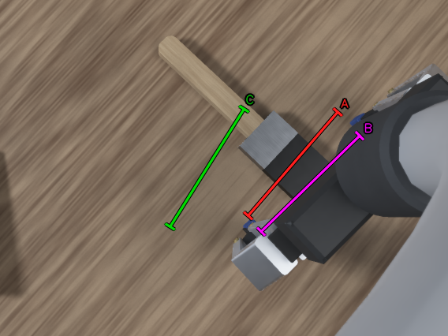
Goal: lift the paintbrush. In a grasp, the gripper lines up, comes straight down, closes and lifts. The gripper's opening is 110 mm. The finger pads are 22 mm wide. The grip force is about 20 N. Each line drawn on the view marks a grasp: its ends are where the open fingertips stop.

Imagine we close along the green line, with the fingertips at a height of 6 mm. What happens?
A finger hits the paintbrush on the way in.
